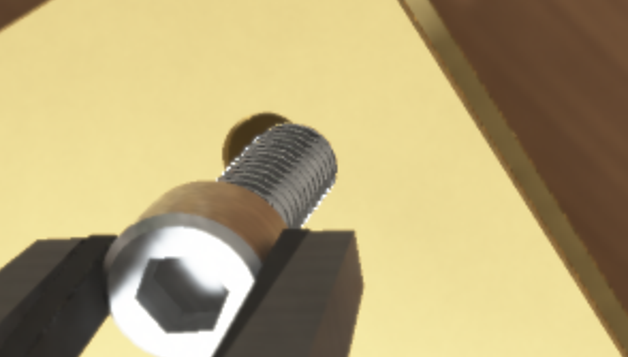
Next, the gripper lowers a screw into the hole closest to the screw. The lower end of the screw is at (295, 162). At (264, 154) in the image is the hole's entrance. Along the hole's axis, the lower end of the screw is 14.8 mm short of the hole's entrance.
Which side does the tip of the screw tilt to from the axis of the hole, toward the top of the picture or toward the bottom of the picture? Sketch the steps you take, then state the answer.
Tip at (295, 162)
20 mm back along its center line: (221, 249)
If it were straight, that would be at (217, 171)
The difference has a component of 78.4 px toward the bottom of the picture
At about 12.76 px/mm, that's 78.4 / 12.76 = 6.1 mm
Its back end leans asin(6.1 / 20) = 18° that way, so its tip points toward the top of the picture
So: up
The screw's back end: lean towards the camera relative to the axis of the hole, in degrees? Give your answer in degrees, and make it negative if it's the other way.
-2
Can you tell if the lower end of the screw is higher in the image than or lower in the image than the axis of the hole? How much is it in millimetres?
lower, 1.0 mm
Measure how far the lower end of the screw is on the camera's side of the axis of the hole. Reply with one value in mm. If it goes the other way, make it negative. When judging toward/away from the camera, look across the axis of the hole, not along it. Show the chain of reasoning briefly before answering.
Tip at (295, 162), hole at (264, 154)
Gap along the axis ≈ 14.8 mm
Pushed straight in, it lands at (341, 156)
Its miss has a component of 75.5 px nearer to the camera
Scale that way ≈ 10.03 px/mm
Offset = 75.5 / 10.03 = 7.5 mm
So: 7.5
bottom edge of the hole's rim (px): (269, 196)
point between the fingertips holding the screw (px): (207, 255)
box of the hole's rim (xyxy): [222, 112, 307, 196]
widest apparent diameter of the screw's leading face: 87 px
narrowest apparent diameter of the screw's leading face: 77 px
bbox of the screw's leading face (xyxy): [253, 122, 338, 201]
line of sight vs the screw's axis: 26 degrees
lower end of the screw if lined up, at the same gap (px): (211, 159)
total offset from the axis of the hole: 7.6 mm
